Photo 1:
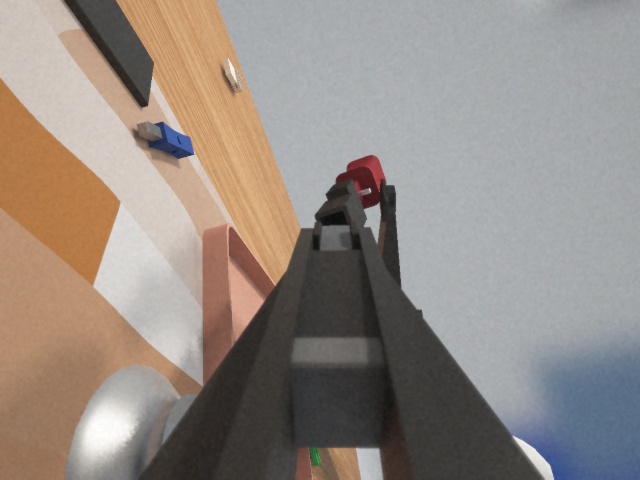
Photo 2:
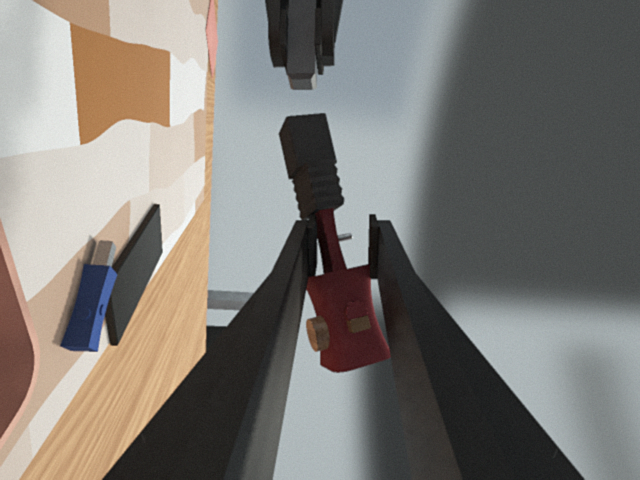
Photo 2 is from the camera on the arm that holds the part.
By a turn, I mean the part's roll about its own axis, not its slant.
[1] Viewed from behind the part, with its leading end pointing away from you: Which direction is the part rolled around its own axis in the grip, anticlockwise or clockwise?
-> Clockwise
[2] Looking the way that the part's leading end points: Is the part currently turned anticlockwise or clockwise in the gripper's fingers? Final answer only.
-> Clockwise
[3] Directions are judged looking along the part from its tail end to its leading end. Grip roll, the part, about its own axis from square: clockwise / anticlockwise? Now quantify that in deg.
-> Clockwise, 20.8 degrees
